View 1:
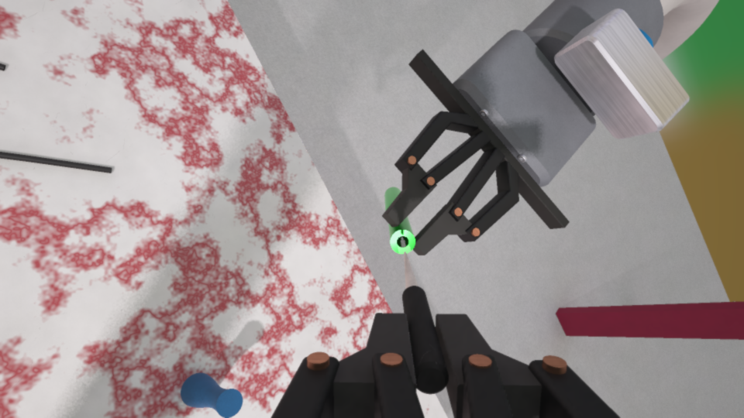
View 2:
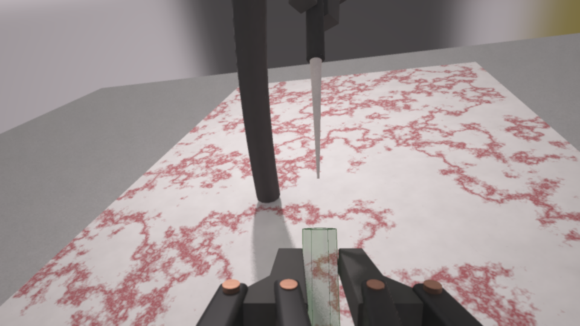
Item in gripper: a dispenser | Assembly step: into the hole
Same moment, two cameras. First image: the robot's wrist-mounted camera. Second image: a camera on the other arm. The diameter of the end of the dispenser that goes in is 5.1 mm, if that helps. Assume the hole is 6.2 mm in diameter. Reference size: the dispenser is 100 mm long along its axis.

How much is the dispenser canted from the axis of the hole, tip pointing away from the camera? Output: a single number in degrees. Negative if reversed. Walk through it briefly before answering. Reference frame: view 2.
Tip at [318, 178]
50 mm back along its center line: [315, 64]
If it were straight, that would be at [315, 64]
The difference has a component of 0.0 px away from the camera
At about 1.32 px/mm, that's 0.0 / 1.32 = 0.0 mm
Its back end leans asin(0.0 / 50) = 0° that way
Answer: 0

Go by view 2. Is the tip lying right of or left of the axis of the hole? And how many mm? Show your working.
Tip at [318, 178], hole at [319, 228]
Gap along the axis ≈ 19.1 mm
Pushed straight in, it lands at [319, 228]
Its miss has a component of 0.0 px left
Scale that way ≈ 2.72 px/mm
Offset = 0.0 / 2.72 = 0.0 mm
Answer: 0.0 mm
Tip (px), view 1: [404, 252]
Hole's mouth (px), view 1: [402, 241]
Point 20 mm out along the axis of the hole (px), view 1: [405, 253]
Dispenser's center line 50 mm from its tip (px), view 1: [413, 294]
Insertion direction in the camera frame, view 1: [0.02, -0.18, 0.98]
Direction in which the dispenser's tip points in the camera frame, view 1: [0.02, -0.18, 0.98]
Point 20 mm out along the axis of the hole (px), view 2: [318, 176]
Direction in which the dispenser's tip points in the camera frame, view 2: [0.00, 0.96, -0.27]
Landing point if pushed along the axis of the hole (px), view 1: [402, 241]
